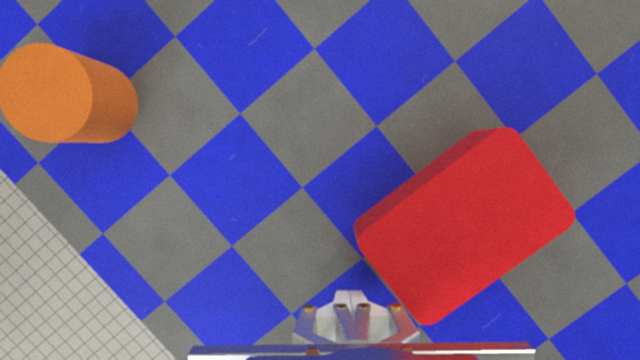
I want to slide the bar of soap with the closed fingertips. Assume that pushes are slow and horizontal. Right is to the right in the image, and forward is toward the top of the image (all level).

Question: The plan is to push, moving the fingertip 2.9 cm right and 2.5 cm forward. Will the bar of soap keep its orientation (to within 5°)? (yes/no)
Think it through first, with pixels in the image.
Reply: The push goes from [349, 305] to [405, 261].
In the image, it goes mostly right.
The center of mass is at [454, 223].
The push's line passes through the center of mass.
Pushing right, through the center of mass, slides it with almost no turn.
Answer: yes
